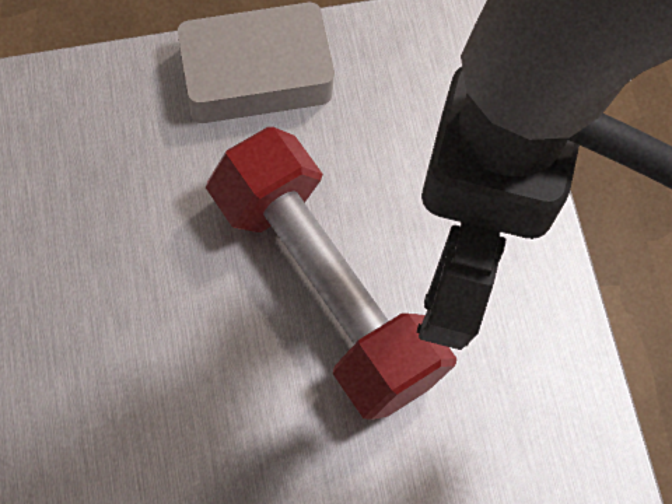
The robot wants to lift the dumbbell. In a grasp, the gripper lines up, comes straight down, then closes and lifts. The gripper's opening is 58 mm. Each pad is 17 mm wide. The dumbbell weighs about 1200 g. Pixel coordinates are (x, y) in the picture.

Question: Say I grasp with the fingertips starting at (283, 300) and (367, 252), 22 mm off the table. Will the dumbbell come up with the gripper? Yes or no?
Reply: Yes
